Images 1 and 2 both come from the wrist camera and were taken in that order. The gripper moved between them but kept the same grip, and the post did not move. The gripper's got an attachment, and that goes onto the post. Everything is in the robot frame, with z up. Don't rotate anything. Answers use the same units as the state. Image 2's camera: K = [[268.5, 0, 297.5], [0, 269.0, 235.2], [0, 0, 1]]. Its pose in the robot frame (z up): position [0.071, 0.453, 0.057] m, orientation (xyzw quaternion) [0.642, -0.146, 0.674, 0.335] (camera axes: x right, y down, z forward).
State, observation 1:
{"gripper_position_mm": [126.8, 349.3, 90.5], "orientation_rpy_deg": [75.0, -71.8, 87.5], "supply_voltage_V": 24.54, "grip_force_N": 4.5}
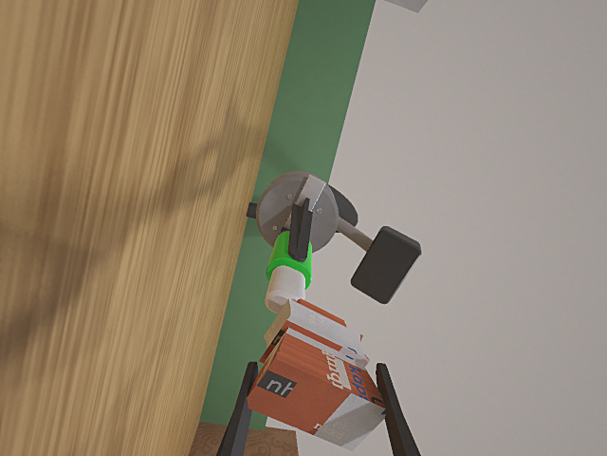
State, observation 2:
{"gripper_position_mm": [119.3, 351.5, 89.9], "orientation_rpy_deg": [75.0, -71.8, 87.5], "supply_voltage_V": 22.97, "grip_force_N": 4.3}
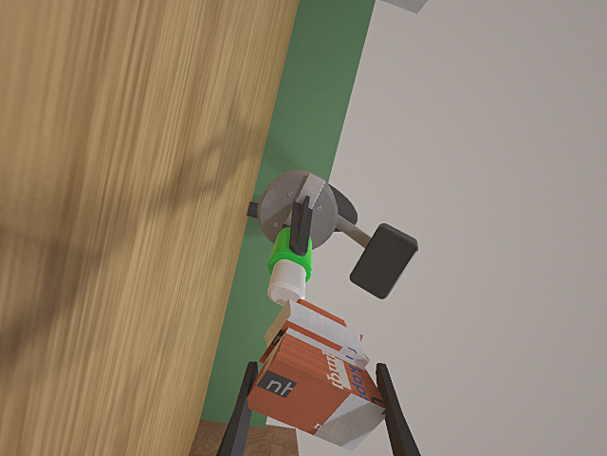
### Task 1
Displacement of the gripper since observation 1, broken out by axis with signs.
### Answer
[-7.5, 2.2, -0.6]
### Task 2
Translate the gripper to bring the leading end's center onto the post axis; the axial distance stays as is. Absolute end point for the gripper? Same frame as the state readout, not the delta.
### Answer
[121.5, 354.4, 74.5]
